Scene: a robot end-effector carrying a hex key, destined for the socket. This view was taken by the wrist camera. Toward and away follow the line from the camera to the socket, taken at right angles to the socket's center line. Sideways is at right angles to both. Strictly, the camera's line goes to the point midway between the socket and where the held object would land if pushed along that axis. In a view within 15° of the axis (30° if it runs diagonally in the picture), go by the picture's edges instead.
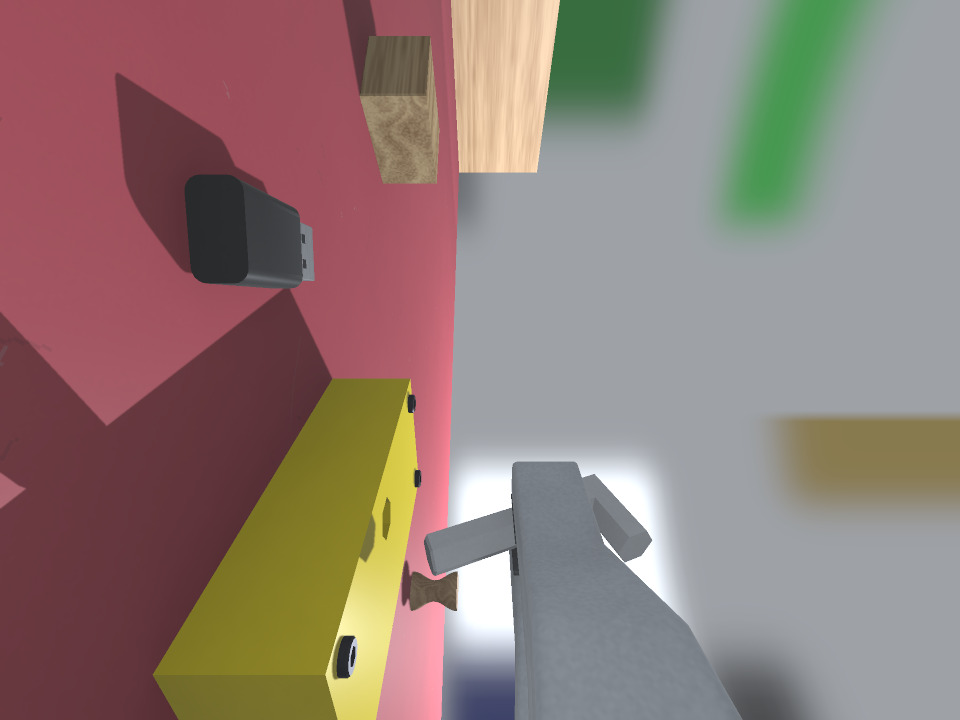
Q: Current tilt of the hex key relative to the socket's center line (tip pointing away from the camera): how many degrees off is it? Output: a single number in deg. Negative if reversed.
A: -14
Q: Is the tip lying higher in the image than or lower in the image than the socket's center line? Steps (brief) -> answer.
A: Tip at [428, 555], socket at [386, 518]
Gap along the axis ≈ 9.7 mm
Pushed straight in, it lands at [384, 555]
Its miss has a component of 37.5 px down in the image
Scale that way ≈ 4.87 px/mm
Offset = 37.5 / 4.87 = 7.7 mm
=> lower
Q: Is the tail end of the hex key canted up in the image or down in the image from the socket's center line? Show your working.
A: Tip at [428, 555]
30 mm back along its center line: [549, 515]
If it were straight, that would be at [565, 555]
The difference has a component of 40.1 px up in the image
At about 4.69 px/mm, that's 40.1 / 4.69 = 8.6 mm
Its tail end leans asin(8.6 / 30) = 17° that way, so its tip points down in the image
=> up
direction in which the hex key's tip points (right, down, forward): [-0.93, 0.18, -0.32]
